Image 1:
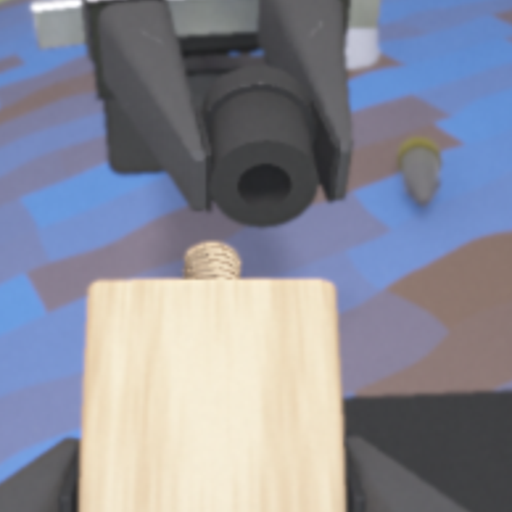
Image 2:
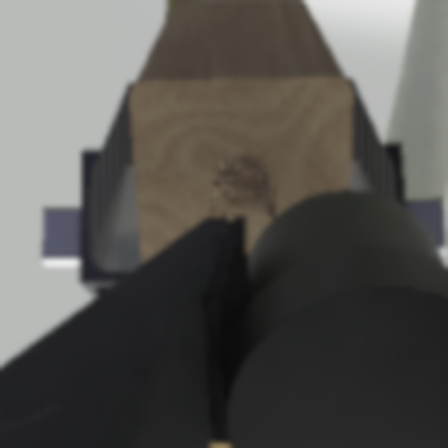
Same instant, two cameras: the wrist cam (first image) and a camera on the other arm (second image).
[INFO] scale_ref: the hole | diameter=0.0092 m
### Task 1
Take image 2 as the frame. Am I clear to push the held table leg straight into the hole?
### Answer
Not yet. Tilt the held table leg's tail end 6° away from the camera, pivoting on its tip. Shift the held table leg 9.6 mm right and 4.5 mm towards the camera. Then guide it straight in.
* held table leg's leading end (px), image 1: (211, 260)
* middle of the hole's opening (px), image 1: (264, 186)
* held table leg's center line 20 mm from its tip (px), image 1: (212, 381)
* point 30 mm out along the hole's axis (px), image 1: (277, 312)
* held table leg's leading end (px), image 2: (245, 238)
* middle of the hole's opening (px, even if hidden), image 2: (344, 283)
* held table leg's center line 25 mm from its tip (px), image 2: (242, 152)
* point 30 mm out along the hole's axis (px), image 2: (319, 179)
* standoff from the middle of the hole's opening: 25.0 mm
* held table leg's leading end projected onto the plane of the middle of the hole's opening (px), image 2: (247, 338)
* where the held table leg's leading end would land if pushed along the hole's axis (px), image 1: (210, 159)

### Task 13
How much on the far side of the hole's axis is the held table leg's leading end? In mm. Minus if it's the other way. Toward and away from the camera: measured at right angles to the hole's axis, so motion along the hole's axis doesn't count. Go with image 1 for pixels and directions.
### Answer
-6.0

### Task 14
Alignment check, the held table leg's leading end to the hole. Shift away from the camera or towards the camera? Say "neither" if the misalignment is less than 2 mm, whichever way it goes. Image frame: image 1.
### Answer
away
